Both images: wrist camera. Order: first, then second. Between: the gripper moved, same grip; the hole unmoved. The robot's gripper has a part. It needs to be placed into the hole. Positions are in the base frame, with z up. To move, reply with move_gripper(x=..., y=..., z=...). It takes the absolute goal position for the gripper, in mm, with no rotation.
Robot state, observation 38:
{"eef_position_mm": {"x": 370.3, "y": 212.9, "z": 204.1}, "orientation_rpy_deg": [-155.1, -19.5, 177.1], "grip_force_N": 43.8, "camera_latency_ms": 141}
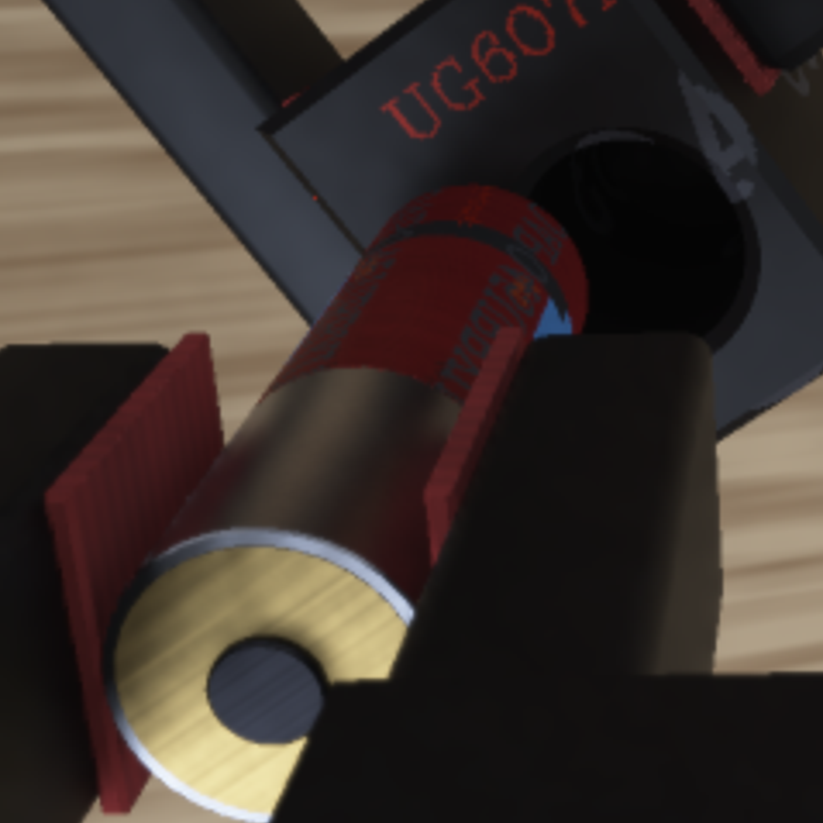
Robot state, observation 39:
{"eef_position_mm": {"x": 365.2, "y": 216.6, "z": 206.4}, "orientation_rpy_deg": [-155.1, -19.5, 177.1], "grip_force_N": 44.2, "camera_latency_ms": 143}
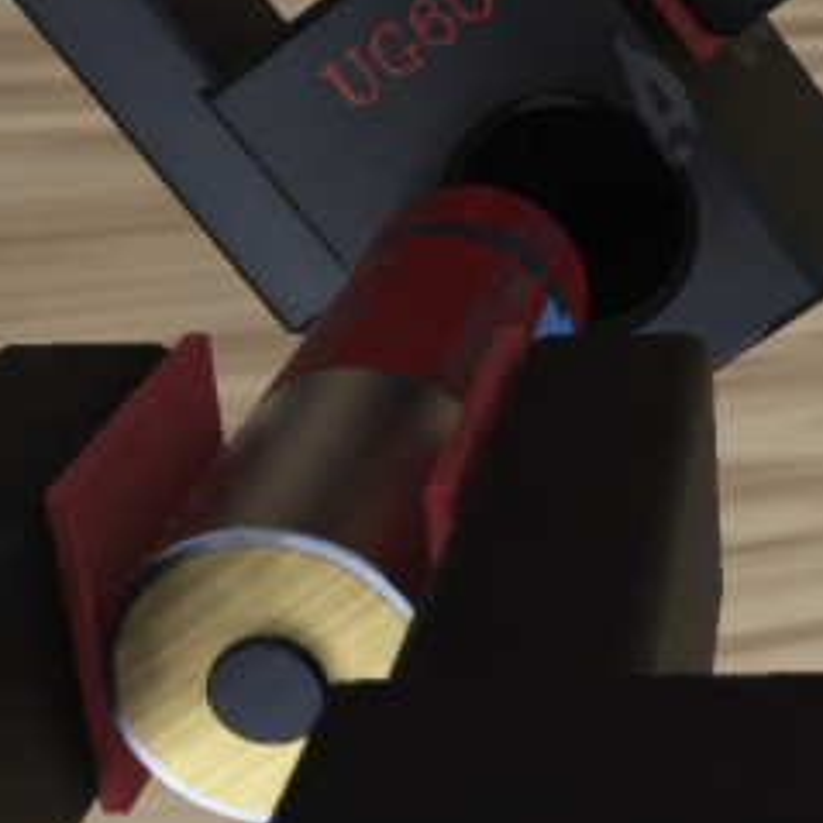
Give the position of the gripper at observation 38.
{"x": 370.3, "y": 212.9, "z": 204.1}

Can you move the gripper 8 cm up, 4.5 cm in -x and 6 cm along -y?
move_gripper(x=320.2, y=156.6, z=286.4)
